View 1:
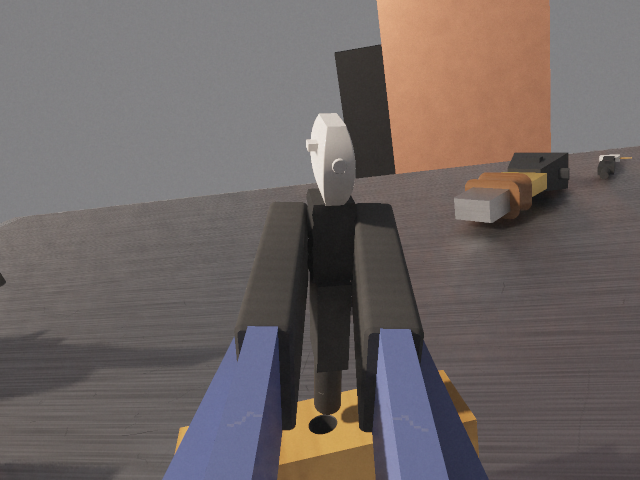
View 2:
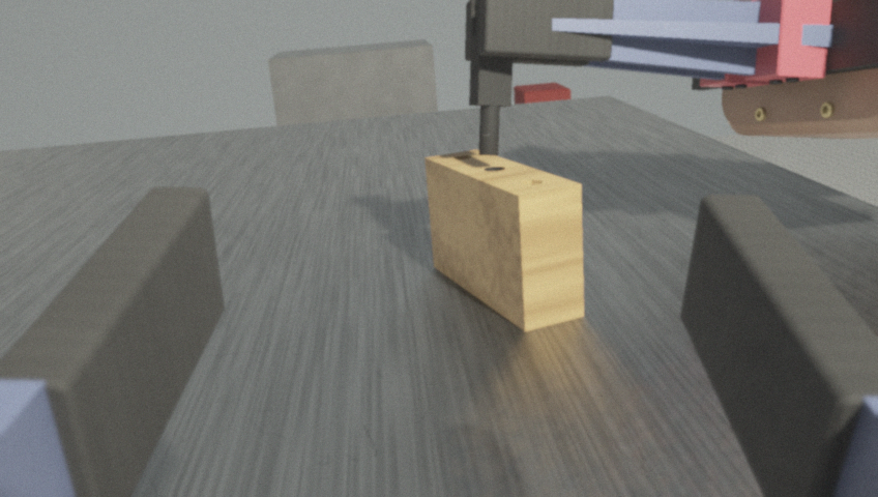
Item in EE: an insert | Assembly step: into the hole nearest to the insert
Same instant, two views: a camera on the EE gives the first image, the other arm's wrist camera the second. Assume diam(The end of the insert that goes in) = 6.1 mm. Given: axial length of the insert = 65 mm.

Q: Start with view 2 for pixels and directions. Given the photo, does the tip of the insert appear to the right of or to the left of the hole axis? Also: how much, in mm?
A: left, 1.6 mm

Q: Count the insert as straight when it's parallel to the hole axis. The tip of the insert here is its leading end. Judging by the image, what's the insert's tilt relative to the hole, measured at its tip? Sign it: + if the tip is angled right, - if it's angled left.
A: -5°

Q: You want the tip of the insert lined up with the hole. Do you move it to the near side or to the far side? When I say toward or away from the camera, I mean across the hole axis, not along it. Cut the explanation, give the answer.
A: near side

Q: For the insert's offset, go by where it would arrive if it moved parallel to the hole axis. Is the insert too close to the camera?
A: No.

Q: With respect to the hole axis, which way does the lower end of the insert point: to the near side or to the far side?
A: near side

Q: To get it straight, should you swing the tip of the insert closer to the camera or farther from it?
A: farther
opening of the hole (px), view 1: [322, 424]
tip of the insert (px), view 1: [327, 405]
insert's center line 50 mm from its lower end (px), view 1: [330, 202]
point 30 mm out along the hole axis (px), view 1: [300, 306]
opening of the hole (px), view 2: [494, 168]
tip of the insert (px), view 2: [488, 155]
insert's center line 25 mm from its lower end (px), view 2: [491, 73]
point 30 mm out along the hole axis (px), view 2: [488, 70]
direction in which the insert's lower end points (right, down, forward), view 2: [-0.03, 0.99, 0.12]
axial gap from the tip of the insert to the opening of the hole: 4.1 mm
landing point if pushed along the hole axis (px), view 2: [489, 168]
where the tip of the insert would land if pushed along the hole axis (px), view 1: [330, 419]

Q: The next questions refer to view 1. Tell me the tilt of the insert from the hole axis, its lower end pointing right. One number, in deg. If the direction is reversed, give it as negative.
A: -8

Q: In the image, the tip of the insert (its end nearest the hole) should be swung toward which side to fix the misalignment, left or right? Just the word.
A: right

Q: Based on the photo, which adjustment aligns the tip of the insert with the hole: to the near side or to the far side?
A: near side

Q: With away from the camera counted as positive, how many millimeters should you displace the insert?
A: -1.0 mm
